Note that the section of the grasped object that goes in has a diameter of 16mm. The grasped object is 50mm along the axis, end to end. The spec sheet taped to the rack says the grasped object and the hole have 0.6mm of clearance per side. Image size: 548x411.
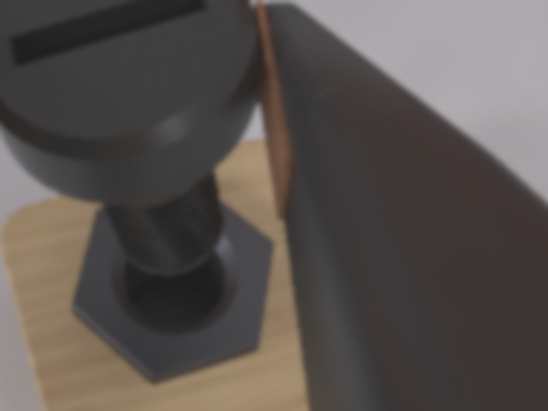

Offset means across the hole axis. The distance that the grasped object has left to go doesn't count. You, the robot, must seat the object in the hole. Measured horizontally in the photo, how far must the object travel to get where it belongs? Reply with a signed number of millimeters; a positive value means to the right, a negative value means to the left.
+1 mm
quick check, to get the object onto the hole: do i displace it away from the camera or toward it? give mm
away from the camera, 4 mm
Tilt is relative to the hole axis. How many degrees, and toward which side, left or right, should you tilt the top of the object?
8 degrees, right
